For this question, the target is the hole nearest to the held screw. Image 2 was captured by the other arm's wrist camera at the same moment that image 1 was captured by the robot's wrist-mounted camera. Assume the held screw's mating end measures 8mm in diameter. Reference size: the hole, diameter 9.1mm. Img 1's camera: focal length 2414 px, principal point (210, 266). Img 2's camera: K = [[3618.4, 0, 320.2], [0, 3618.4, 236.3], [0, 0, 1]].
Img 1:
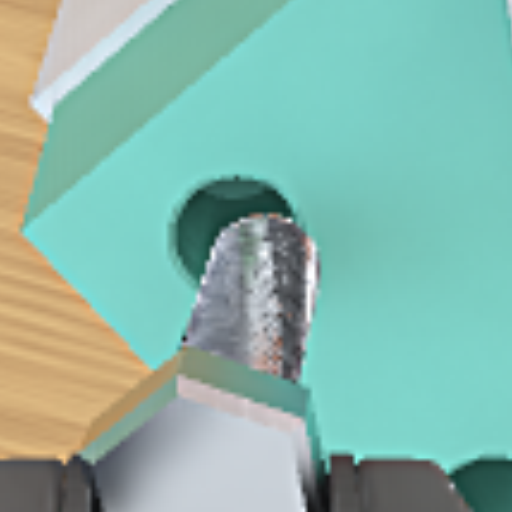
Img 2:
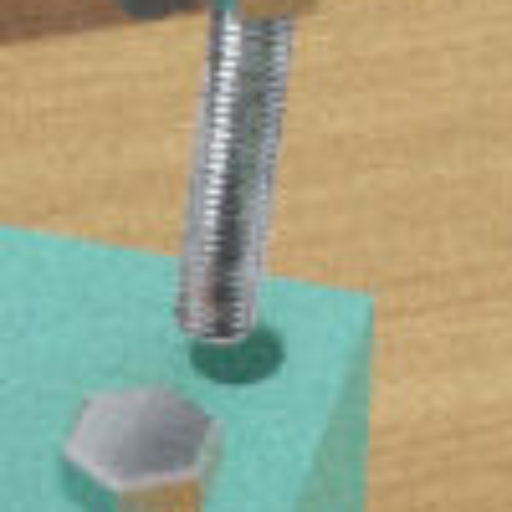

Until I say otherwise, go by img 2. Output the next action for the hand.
Tilt the held screw's tail end 5° to the left and 3° nearer to the camera, pivoting on its leading end. Move the held screw 2.1 mm to the right and 0.6 mm further from the camera. Then slide it straight in.
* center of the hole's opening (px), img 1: (236, 238)
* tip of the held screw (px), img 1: (266, 264)
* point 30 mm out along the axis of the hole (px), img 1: (241, 378)
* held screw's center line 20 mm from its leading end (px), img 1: (241, 356)
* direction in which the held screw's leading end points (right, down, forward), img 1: [0.10, -0.29, 0.95]
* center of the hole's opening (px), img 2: (236, 349)
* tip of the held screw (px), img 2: (214, 320)
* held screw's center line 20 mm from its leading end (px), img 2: (235, 147)
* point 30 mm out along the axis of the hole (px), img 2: (241, 98)
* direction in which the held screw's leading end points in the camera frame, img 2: [-0.11, 0.80, 0.59]
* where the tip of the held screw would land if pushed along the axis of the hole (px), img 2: (213, 353)
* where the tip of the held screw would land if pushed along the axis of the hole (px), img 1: (265, 247)
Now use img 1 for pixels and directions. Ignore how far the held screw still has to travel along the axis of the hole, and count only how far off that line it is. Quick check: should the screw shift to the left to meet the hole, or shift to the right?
It should shift to the left.
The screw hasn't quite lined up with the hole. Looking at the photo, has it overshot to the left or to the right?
It has overshot to the right.
